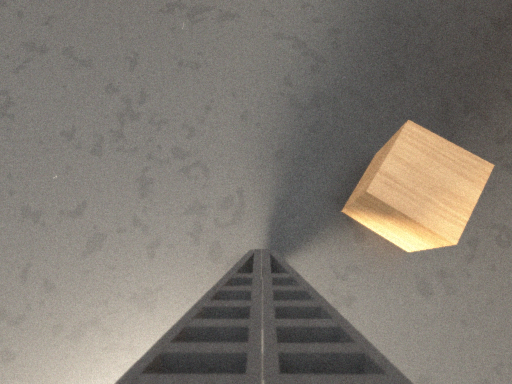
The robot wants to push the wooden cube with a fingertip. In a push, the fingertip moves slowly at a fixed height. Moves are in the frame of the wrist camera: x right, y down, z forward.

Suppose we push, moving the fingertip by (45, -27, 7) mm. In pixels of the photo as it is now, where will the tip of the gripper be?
(371, 198)

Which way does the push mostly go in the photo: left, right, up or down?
right

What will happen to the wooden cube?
It slides, and turns clockwise by about 15° (seen from above).

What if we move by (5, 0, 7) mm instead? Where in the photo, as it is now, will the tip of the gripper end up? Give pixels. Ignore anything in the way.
(274, 263)

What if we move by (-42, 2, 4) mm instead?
(156, 269)

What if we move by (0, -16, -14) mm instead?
(262, 230)

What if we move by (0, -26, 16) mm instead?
(261, 199)

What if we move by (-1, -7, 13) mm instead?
(258, 244)
